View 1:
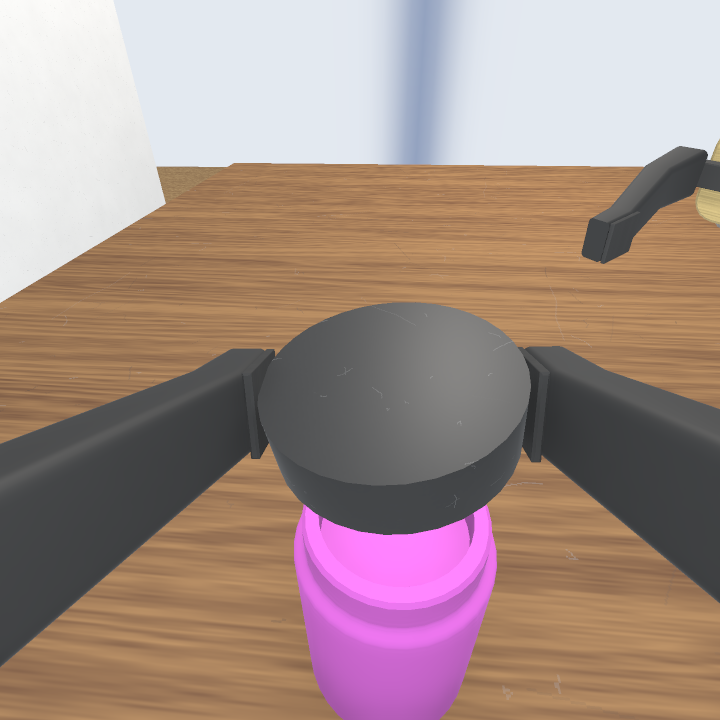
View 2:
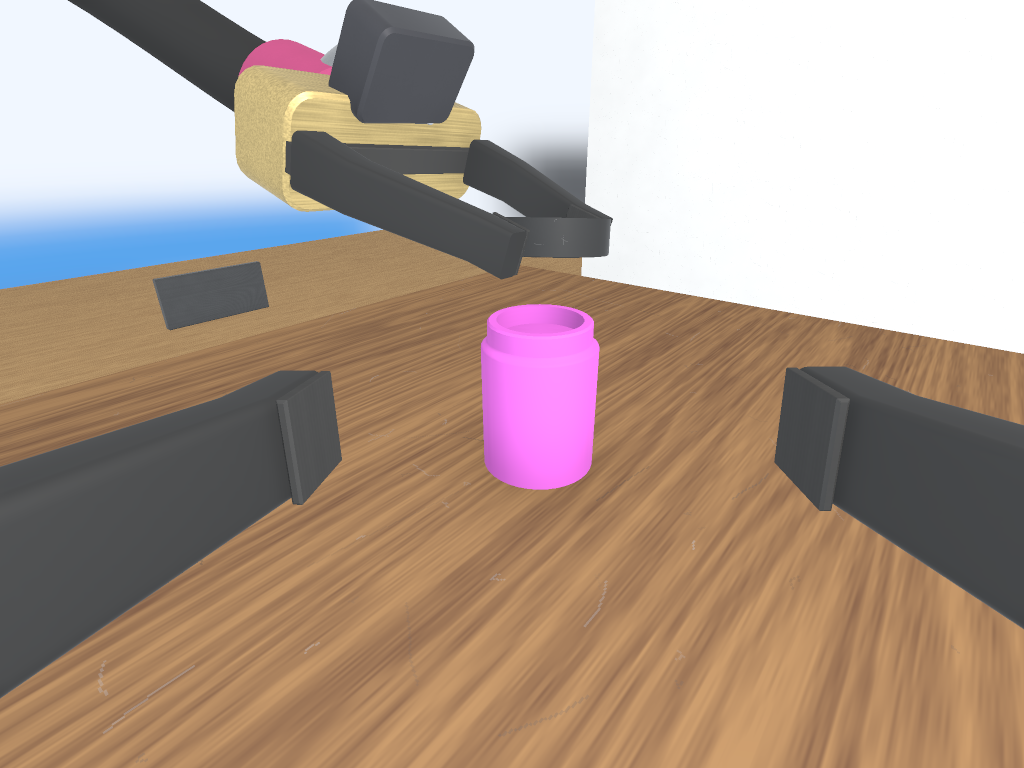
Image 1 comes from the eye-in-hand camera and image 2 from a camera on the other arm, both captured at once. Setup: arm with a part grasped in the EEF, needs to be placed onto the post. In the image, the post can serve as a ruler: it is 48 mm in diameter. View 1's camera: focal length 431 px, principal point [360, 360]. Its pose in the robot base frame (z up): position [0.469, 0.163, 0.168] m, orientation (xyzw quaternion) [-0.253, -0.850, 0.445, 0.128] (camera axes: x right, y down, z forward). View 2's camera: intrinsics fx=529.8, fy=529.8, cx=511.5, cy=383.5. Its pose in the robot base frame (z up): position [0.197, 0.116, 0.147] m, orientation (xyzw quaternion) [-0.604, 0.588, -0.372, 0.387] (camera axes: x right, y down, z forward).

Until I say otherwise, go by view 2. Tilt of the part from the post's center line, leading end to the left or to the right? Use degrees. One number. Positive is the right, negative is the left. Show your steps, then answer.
Leading end at [545, 253]
10 mm back along its center line: [546, 229]
If it were straight, that would be at [546, 229]
The difference has a component of 0.3 px to the right
At about 2.39 px/mm, that's 0.3 / 2.39 = 0.1 mm
Its upper end leans asin(0.1 / 10) = 1° that way, so its leading end points to the left
Answer: -1
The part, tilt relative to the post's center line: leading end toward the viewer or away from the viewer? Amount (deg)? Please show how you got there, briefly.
If it were straight, the part would be seen about 79° from end-on
It's seen about 87° from end-on
Its upper end leans 87 - 79 = 8° away from the viewer, so its leading end points toward the viewer
Answer: 8° toward
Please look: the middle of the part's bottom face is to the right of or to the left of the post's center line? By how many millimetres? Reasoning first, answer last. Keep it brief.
Leading end at [545, 253], post at [540, 318]
Gap along the axis ≈ 28.9 mm
Pushed straight on, it lands at [544, 318]
Its miss has a component of 4.1 px to the right
Scale that way ≈ 2.23 px/mm
Offset = 4.1 / 2.23 = 1.8 mm
Answer: 1.8 mm right
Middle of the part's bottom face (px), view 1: [394, 422]
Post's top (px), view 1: [395, 509]
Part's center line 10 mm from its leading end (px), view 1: [390, 388]
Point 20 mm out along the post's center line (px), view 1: [399, 455]
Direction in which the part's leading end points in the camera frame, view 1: [0.13, 0.78, 0.62]
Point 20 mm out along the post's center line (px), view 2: [540, 274]
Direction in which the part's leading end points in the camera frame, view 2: [-0.02, 0.96, 0.29]
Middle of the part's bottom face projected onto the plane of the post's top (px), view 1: [390, 505]
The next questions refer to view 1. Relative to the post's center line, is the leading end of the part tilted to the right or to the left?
Right
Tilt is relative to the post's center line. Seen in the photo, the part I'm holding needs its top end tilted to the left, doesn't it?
No
